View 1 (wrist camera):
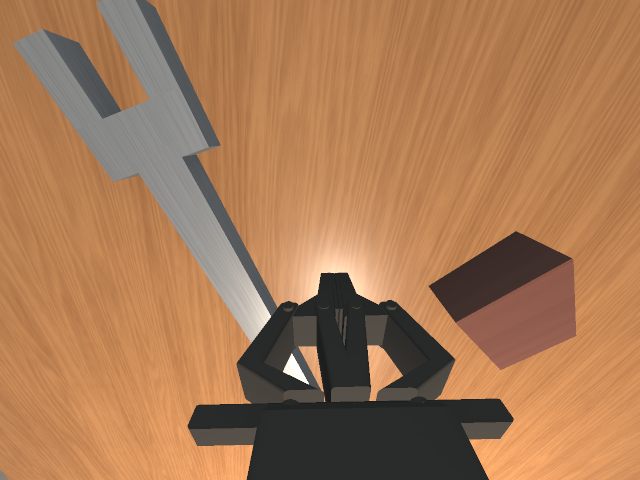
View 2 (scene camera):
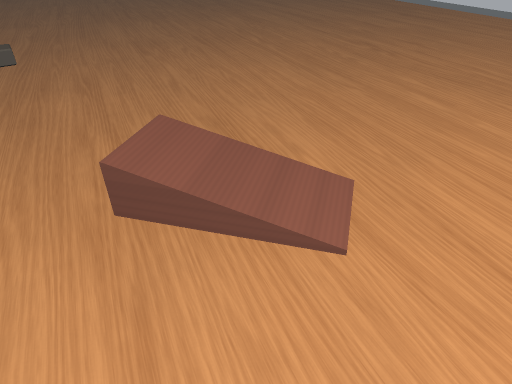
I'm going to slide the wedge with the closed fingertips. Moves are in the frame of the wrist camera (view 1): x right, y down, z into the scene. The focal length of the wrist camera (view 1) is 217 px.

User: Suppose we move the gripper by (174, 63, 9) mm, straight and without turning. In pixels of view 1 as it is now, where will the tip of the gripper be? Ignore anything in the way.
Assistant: (619, 386)

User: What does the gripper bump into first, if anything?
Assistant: The wedge

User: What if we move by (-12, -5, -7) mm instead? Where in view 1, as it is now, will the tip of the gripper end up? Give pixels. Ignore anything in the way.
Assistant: (311, 279)
